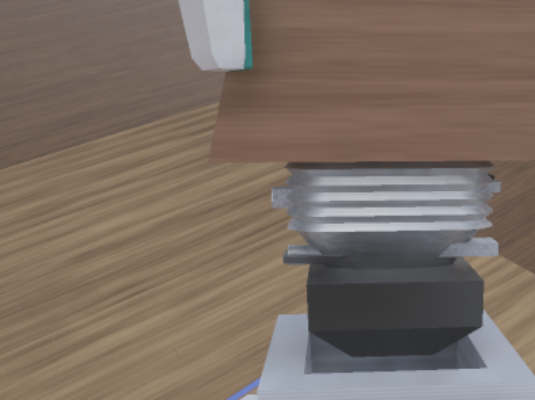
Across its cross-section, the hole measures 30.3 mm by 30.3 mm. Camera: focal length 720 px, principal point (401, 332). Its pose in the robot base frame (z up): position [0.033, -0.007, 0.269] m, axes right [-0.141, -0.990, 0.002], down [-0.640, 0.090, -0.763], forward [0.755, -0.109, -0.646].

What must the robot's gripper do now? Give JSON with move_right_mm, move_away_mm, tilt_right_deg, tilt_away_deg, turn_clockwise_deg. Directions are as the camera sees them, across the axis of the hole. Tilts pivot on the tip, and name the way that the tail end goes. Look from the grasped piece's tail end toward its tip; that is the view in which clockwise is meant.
{"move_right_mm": 0.0, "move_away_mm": 0.8, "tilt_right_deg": 0, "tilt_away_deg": 0, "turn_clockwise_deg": 0}
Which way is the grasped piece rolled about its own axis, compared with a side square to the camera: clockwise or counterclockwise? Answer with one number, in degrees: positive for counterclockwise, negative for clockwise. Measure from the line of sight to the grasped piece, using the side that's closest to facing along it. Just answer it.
4
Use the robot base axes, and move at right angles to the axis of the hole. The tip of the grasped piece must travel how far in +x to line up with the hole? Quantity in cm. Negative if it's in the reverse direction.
0.07
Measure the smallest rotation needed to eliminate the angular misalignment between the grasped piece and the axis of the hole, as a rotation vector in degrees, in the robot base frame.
[0, 0, 0]
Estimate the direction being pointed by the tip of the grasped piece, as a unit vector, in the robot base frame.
[-0.39, 0.05, -0.92]
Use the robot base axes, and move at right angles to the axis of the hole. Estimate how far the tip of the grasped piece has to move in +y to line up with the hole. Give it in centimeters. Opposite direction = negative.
-0.01
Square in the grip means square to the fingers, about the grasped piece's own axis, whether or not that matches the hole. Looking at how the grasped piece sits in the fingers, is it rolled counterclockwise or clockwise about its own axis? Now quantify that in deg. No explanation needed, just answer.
Clockwise, 28°
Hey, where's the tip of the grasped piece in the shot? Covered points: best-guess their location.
(390, 343)
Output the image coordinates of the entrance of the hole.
(390, 343)
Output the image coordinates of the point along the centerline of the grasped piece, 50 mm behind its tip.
(388, 51)
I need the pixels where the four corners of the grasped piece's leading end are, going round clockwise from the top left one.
(350, 333), (424, 331), (433, 354), (352, 357)
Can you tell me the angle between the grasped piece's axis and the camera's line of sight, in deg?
72°
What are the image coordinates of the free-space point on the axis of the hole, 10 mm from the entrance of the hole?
(389, 290)
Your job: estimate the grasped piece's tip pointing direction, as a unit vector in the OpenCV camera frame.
[0.00, 0.96, 0.29]
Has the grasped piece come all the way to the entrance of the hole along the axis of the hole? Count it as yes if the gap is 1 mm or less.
Yes
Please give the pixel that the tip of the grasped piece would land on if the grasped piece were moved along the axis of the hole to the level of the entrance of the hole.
(390, 344)
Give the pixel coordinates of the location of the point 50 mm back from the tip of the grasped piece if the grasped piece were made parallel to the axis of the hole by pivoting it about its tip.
(388, 51)
